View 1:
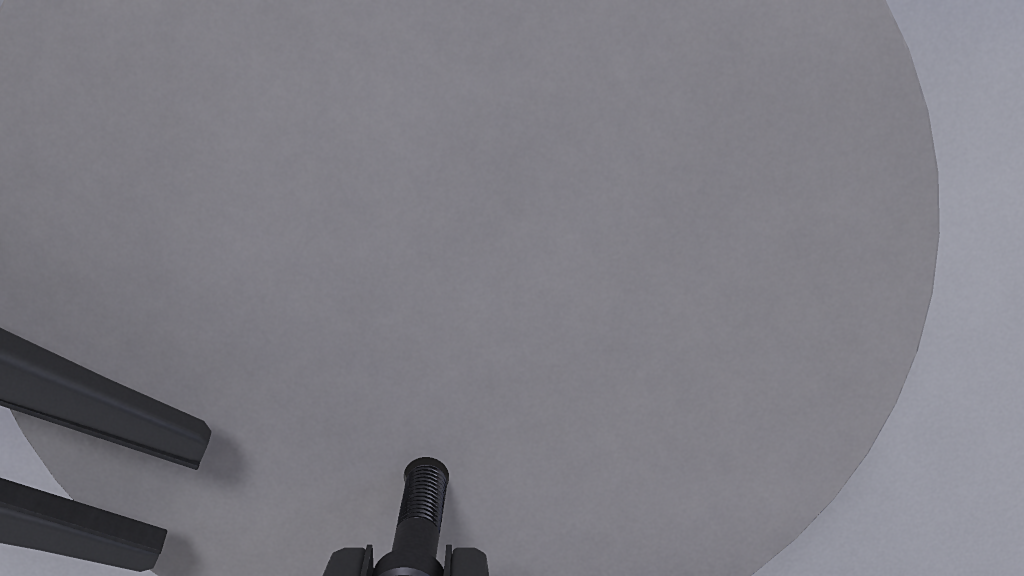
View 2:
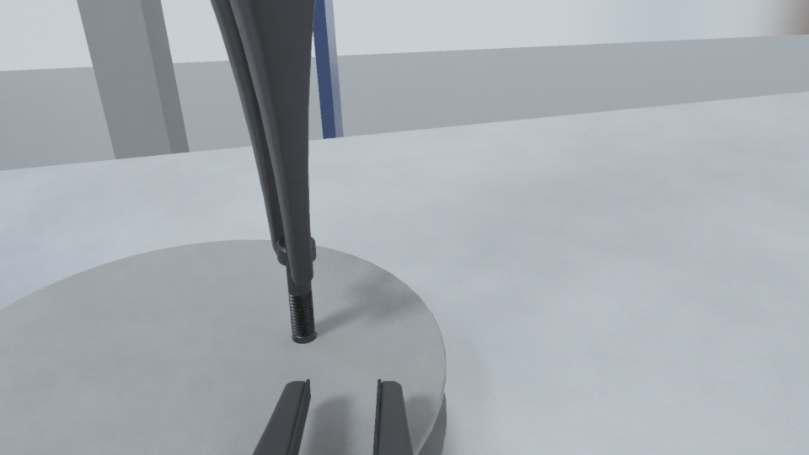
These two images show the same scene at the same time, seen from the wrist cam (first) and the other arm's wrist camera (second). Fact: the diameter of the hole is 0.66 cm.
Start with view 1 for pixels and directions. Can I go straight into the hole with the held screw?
No. Tilt the held screw's back end 2.2° to the right, pivoting on its tip. Then guide it straight in.
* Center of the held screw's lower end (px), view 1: (426, 481)
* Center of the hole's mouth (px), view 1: (426, 476)
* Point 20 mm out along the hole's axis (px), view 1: (417, 558)
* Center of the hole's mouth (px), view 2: (304, 336)
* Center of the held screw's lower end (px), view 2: (303, 332)
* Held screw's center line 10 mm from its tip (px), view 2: (300, 299)
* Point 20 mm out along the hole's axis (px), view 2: (296, 269)
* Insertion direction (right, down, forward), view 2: [0.03, 0.89, 0.45]
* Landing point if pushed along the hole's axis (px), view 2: (304, 336)
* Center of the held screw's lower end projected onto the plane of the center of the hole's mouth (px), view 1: (427, 476)
